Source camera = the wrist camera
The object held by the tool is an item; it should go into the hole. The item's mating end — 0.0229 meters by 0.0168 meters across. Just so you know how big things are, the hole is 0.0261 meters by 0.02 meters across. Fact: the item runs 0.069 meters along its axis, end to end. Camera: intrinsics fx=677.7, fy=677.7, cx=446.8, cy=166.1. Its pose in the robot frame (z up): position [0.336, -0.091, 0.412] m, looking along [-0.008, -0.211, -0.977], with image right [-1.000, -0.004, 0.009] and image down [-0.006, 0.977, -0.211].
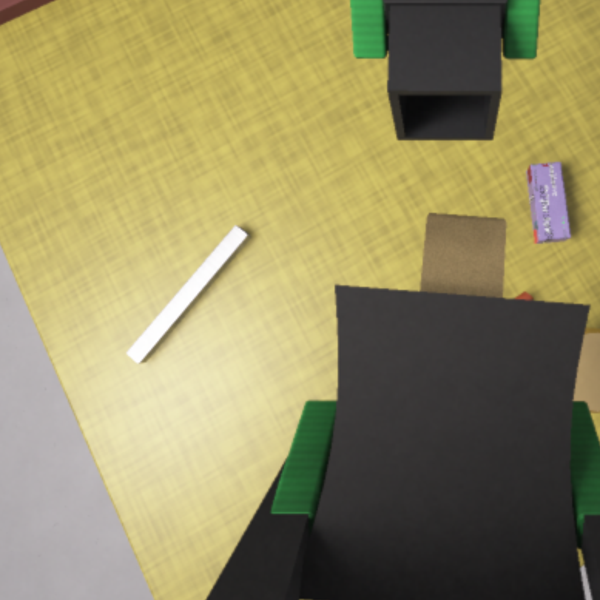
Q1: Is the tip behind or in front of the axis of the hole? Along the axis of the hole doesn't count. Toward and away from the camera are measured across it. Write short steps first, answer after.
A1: Tip at (465, 230), hole at (444, 117)
Gap along the axis ≈ 25.8 mm
Pushed straight in, it lands at (464, 123)
Its miss has a component of 5.8 px away from the viewer
Scale that way ≈ 1.58 px/mm
Offset = 5.8 / 1.58 = 3.7 mm
Answer: Behind
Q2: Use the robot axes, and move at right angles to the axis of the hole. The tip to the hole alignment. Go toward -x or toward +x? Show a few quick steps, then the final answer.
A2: Move to the right ≈ -4.7 mm, along [-1.00, 0.00, 0.02]
Move away from the viewer ≈ -3.7 mm, along [-0.02, 0.10, -0.99]
x: -4.7 × -1.0 + -3.7 × -0.02 = 4.8 mm
Answer: +x
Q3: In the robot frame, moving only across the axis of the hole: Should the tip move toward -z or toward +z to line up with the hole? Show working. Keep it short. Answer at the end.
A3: Move to the right ≈ -4.7 mm, along [-1.00, 0.00, 0.02]
Move away from the viewer ≈ -3.7 mm, along [-0.02, 0.10, -0.99]
z: -4.7 × 0.02 + -3.7 × -0.99 = 3.6 mm
Answer: +z
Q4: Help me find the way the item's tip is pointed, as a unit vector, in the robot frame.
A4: [-0.08, -0.98, -0.16]
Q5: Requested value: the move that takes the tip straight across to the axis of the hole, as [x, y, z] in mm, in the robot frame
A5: [4.8, -0.4, 3.6]
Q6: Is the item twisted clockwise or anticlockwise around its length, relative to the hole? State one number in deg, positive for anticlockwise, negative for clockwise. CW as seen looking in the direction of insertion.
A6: 0
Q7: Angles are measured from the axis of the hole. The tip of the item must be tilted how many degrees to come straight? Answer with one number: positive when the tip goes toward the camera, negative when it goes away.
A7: +4°
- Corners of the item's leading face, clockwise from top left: (429, 212), (504, 218), (497, 245), (431, 240)
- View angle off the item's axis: 74°
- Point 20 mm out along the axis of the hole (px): (444, 200)
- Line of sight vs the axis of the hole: 68°
